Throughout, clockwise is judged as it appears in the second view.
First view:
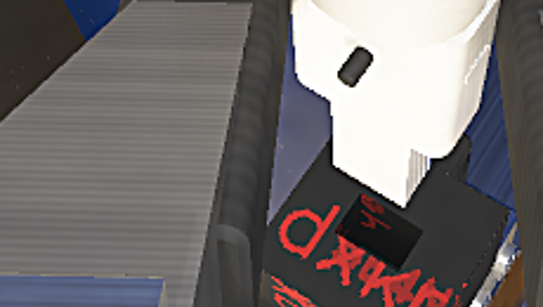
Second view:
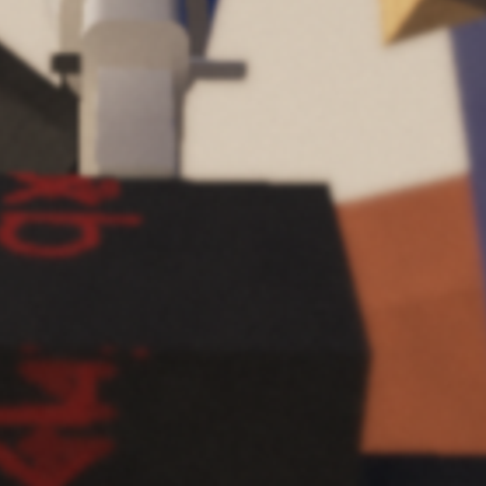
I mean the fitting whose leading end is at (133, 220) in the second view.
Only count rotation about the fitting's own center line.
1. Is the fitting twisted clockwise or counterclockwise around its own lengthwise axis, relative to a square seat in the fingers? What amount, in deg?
Counterclockwise, 31.4 degrees
